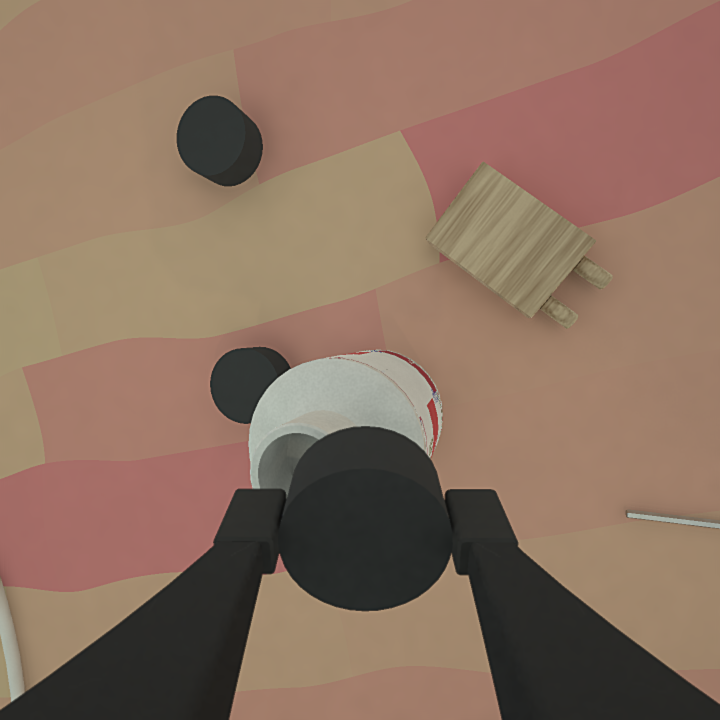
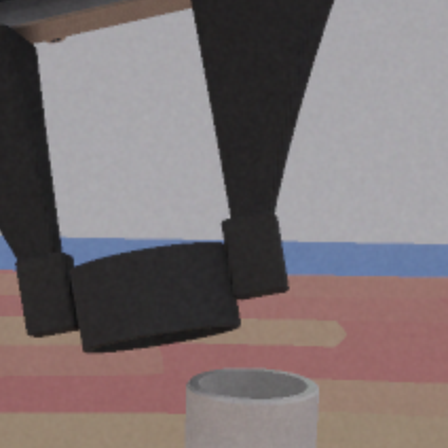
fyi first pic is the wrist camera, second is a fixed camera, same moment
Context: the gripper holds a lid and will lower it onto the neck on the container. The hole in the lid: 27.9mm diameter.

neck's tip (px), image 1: (299, 477)
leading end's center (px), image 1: (365, 492)
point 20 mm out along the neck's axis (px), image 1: (261, 508)
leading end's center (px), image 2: (162, 339)
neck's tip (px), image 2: (253, 384)
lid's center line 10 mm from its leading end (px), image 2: (154, 289)
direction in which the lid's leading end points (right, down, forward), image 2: [0.16, 0.99, 0.03]
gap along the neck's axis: 8 mm
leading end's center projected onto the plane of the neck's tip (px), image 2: (161, 378)
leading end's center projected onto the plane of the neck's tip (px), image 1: (373, 480)

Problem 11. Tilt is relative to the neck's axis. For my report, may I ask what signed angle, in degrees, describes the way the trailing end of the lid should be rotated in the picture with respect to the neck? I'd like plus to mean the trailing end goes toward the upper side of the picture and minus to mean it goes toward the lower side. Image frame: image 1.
+16°

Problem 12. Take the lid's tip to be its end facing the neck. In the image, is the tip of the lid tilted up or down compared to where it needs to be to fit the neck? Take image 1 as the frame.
up

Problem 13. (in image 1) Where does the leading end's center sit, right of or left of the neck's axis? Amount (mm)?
right, 18 mm

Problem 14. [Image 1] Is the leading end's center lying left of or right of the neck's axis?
right

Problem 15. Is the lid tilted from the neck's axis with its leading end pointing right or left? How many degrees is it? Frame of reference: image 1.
left, 13°

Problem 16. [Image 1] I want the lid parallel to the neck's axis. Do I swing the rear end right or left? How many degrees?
left, 13°

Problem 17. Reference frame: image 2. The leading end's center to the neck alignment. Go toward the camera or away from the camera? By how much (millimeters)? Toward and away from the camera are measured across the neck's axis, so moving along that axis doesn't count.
toward, 2 mm

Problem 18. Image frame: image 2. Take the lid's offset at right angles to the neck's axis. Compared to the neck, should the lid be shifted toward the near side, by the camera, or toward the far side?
Toward the near side, 2 mm.
